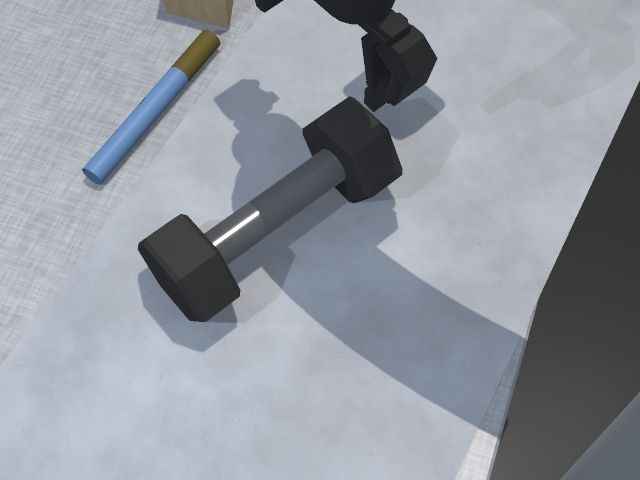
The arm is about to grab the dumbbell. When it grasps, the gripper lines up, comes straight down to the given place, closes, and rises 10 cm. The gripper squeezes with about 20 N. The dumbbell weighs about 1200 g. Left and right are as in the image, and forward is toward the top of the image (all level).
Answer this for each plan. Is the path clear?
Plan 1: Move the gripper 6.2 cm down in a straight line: No.
